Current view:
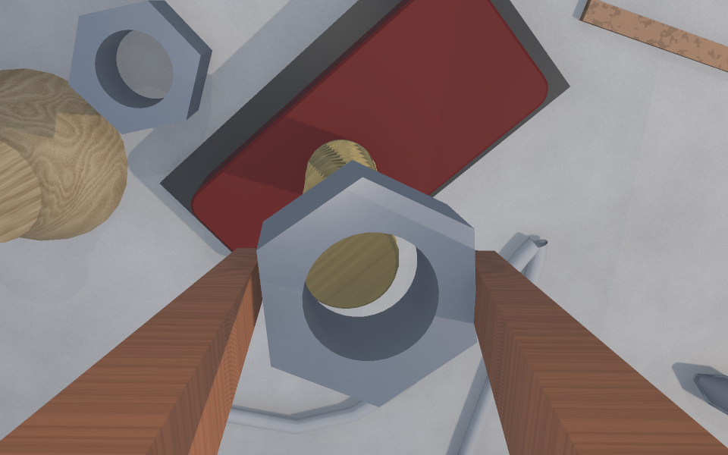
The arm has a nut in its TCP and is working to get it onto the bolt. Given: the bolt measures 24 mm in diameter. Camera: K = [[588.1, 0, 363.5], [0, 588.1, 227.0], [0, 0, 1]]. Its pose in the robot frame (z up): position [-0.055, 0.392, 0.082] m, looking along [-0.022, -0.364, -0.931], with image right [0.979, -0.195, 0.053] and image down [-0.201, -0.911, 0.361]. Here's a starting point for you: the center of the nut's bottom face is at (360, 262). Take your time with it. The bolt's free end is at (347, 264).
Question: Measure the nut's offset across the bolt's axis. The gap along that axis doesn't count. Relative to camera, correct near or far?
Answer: Far
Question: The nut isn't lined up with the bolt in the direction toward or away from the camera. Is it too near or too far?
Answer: Too near
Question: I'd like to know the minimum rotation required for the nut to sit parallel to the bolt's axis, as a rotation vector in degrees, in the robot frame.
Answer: [5, -4, 0]
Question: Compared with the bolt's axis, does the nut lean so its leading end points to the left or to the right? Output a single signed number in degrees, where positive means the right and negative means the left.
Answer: -3.5
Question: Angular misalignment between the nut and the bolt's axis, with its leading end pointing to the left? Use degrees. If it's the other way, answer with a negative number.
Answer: 3.5
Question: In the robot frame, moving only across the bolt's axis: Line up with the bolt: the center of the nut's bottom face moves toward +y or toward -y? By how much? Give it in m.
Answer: 0.002 m -y
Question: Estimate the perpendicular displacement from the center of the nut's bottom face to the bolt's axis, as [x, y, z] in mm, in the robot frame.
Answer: [-3.1, -1.9, 0.0]
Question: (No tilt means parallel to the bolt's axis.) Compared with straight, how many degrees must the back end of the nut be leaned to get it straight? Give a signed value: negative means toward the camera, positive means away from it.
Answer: +5.9°
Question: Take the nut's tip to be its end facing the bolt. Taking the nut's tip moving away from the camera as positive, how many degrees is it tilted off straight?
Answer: 5.9°
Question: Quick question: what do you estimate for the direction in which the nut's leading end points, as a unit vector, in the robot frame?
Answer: [-0.07, -0.09, -0.99]
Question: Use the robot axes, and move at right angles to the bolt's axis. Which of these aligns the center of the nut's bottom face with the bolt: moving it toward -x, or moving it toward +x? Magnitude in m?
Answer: 0.003 m -x
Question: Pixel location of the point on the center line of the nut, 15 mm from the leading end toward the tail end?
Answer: (367, 287)
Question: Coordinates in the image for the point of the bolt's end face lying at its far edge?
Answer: (351, 307)
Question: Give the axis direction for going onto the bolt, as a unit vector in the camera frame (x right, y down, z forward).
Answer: [-0.05, -0.36, 0.93]
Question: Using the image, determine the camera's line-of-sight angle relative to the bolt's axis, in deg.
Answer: 24.8
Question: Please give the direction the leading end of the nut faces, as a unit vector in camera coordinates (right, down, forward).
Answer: [-0.11, -0.26, 0.96]
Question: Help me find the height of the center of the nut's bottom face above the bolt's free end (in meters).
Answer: 0.005
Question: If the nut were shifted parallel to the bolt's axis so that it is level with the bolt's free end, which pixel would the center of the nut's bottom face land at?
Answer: (359, 253)
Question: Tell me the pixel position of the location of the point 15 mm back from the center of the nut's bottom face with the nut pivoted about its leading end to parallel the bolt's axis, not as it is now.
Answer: (363, 295)
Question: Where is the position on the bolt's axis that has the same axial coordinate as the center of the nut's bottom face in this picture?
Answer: (347, 273)
